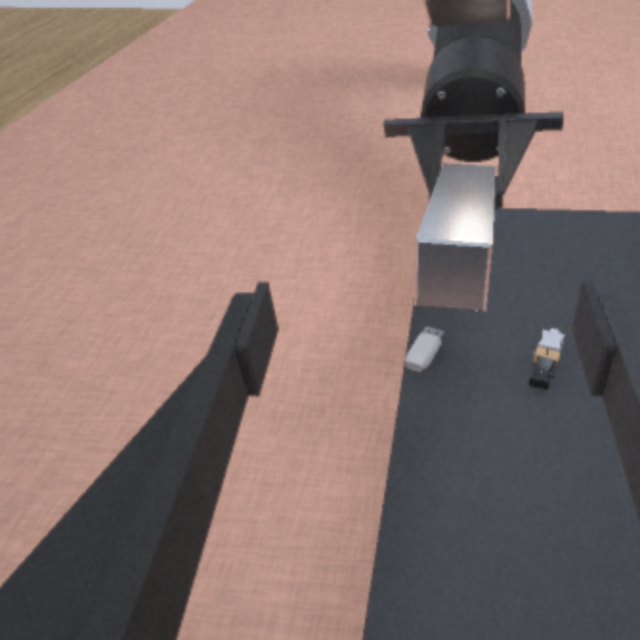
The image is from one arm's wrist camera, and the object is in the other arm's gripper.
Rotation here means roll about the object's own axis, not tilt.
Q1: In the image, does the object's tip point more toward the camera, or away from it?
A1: toward
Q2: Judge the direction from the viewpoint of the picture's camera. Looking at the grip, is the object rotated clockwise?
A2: yes
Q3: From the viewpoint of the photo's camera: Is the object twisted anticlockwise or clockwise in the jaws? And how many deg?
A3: clockwise, 5.6 deg
